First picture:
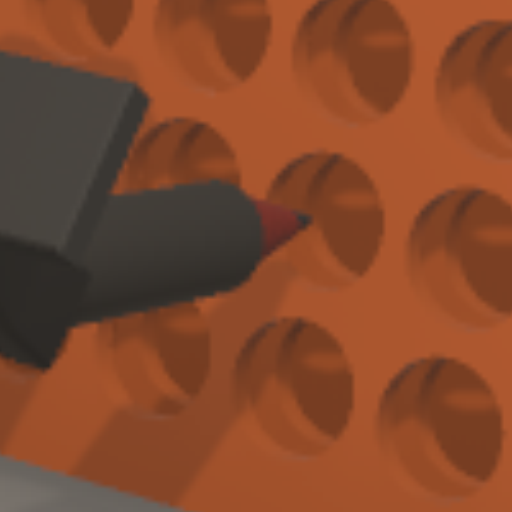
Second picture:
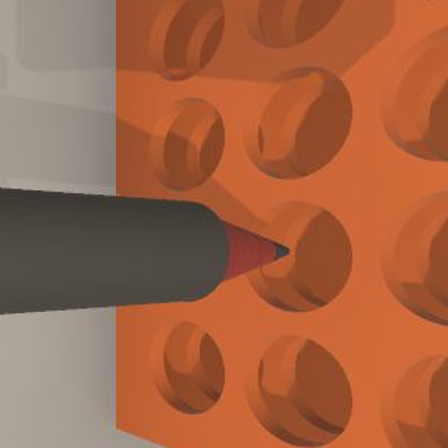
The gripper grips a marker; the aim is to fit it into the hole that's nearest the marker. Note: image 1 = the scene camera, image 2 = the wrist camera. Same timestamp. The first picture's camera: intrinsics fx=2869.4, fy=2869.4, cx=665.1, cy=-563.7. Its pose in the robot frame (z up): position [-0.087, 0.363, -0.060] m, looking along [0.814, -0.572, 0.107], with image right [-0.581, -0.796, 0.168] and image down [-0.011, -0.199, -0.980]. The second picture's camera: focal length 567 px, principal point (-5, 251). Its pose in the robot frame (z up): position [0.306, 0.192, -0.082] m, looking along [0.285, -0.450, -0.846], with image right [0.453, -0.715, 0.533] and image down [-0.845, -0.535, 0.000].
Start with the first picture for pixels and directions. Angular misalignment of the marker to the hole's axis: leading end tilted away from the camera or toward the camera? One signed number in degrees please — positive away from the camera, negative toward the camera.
0
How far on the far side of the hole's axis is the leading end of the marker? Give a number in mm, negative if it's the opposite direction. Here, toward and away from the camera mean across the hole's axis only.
1.0
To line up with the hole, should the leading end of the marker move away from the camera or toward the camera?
Toward
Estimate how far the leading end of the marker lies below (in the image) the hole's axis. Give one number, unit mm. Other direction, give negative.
-0.8
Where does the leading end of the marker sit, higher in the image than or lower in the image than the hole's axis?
Higher
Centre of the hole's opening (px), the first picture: (322, 222)
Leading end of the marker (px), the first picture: (306, 220)
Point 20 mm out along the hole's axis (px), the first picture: (268, 232)
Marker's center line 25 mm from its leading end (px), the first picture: (237, 232)
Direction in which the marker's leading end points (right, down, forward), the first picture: [0.36, 0.16, 0.92]
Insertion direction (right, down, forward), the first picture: [0.36, 0.16, 0.92]
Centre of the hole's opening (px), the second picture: (293, 256)
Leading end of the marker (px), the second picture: (285, 251)
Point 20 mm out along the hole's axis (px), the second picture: (238, 257)
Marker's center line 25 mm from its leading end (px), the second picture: (212, 251)
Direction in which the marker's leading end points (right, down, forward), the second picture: [0.85, 0.00, 0.53]
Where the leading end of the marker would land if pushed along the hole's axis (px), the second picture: (295, 251)
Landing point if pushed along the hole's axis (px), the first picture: (316, 218)
